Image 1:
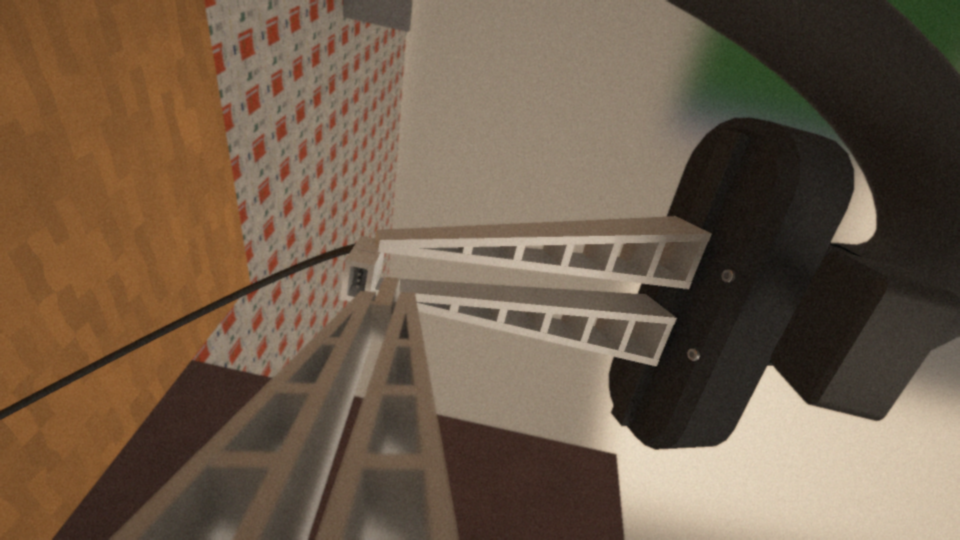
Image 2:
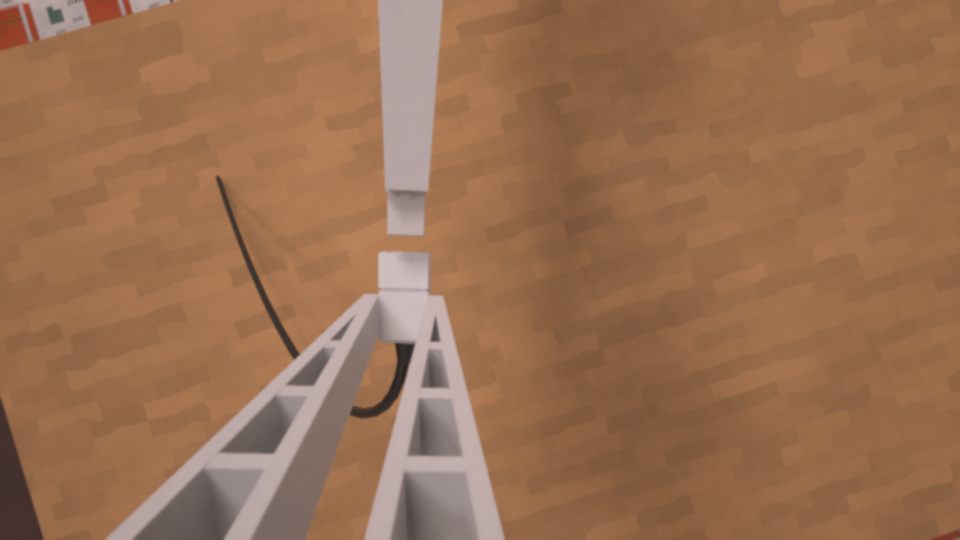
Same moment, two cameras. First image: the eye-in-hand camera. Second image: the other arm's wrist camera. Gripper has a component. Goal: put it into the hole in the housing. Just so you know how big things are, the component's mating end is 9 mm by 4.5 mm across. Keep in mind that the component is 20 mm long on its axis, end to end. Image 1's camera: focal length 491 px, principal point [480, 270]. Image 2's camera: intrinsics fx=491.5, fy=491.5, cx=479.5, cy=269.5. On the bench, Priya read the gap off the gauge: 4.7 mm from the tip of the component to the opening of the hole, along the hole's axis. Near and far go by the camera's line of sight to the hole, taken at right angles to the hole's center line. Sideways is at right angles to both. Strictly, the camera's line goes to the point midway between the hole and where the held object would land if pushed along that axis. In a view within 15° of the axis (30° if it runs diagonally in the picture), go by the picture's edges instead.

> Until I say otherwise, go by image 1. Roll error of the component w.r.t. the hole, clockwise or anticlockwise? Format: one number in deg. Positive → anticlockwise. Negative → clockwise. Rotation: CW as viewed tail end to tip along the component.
7
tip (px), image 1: [391, 291]
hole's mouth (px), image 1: [357, 282]
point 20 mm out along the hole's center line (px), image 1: [341, 313]
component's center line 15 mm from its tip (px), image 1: [383, 314]
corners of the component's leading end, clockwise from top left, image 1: [384, 276], [400, 277], [398, 306], [383, 305]
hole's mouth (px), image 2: [405, 252]
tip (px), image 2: [406, 235]
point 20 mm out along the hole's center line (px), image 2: [406, 177]
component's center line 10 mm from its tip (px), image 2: [406, 194]
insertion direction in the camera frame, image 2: [-0.02, 1.00, 0.09]
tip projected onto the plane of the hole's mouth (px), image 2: [405, 254]
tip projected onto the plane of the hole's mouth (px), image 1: [393, 284]
